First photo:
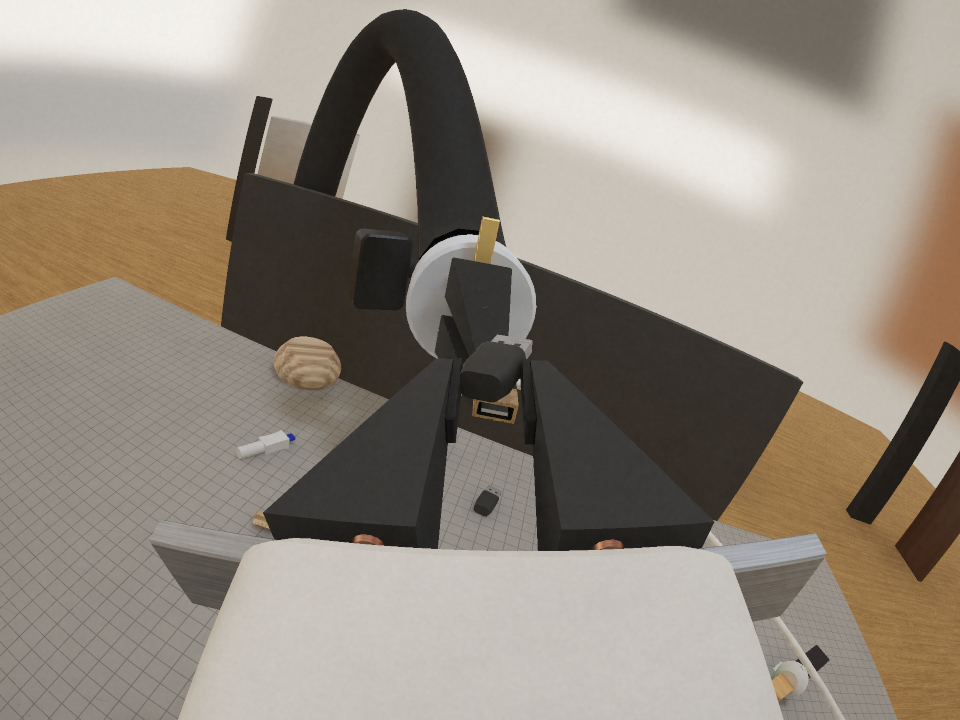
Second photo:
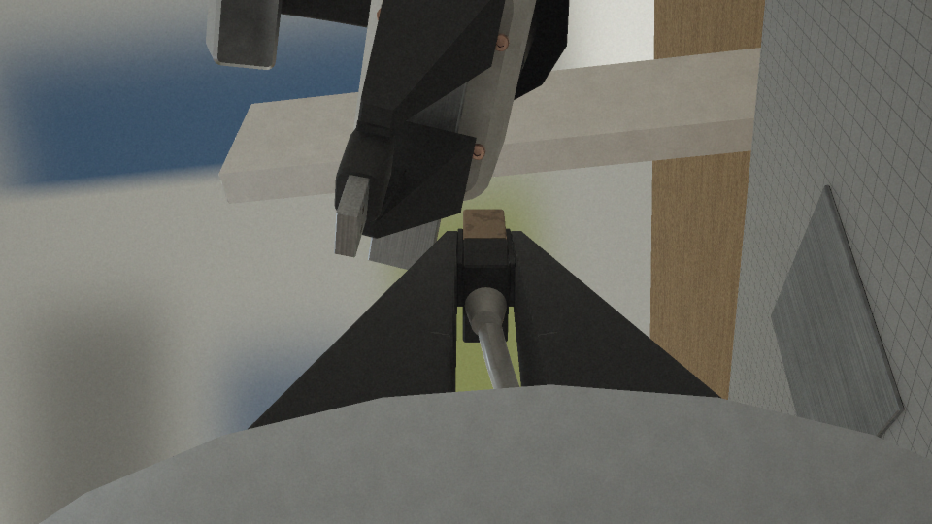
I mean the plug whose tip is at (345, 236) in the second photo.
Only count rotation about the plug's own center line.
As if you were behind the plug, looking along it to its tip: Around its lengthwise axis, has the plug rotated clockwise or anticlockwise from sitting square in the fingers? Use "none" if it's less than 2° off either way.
none
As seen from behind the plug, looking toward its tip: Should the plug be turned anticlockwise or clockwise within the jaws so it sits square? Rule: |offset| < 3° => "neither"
neither
